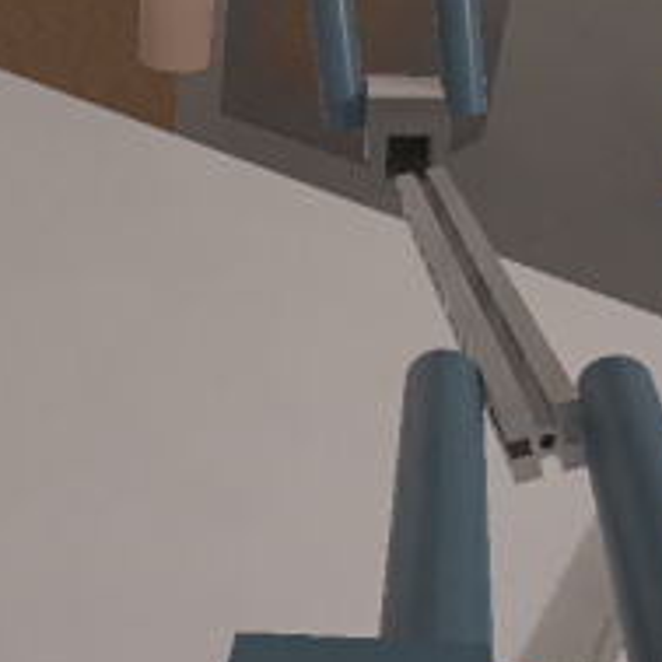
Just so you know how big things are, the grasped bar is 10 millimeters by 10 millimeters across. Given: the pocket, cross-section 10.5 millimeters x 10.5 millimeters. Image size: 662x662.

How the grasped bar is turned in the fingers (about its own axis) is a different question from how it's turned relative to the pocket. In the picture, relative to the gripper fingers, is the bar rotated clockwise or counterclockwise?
It's rotated counterclockwise.

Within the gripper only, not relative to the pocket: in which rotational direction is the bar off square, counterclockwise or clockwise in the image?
Counterclockwise

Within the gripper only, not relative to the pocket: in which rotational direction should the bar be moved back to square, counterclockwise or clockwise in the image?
Clockwise

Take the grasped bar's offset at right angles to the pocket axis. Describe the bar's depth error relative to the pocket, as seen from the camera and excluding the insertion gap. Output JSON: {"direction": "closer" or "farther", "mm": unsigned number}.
{"direction": "farther", "mm": 1}

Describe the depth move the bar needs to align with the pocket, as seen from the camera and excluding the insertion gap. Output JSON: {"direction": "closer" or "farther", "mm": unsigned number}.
{"direction": "closer", "mm": 1}

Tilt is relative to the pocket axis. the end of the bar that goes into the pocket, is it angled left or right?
left

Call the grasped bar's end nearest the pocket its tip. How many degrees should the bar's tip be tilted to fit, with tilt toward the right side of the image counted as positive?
5°

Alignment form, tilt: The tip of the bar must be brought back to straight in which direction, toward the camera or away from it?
The tip must be brought back 2° away from the camera.

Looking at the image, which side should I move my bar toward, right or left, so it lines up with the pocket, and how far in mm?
Left, 2 mm

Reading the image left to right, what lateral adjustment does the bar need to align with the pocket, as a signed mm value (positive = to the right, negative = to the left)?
-2 mm

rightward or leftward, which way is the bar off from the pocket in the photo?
rightward

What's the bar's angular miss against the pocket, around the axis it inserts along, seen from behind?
13 degrees counterclockwise

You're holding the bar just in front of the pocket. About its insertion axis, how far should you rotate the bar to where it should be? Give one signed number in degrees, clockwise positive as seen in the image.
+13°

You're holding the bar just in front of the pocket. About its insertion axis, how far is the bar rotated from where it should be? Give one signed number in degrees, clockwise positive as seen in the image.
-13°
